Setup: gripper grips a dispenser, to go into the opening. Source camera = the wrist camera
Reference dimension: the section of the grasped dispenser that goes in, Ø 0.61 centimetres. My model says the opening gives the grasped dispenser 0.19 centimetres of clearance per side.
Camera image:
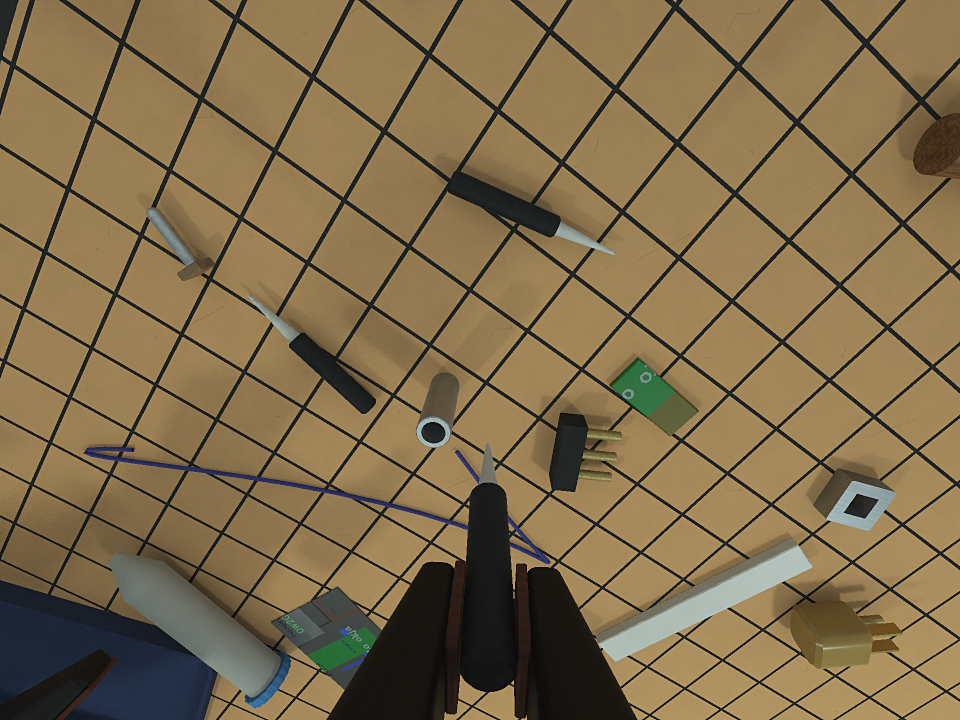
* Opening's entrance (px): [433, 432]
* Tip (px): [487, 444]
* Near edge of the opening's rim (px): [434, 422]
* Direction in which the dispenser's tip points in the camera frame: [0.00, -0.30, 0.95]
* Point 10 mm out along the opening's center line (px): [429, 446]
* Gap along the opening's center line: 32.5 mm
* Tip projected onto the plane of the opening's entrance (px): [489, 399]
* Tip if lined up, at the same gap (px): [420, 482]
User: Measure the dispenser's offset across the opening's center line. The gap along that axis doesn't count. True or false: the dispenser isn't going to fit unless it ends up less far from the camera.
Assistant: False
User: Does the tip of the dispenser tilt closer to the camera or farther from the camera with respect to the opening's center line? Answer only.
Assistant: Farther
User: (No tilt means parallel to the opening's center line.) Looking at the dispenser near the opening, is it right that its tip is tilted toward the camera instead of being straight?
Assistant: No
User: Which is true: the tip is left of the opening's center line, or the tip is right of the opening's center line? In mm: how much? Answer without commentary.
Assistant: 19.8 mm right
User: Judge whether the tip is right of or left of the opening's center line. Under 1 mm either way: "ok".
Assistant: Right
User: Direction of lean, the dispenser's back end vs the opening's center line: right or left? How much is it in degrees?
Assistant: 0.6° right
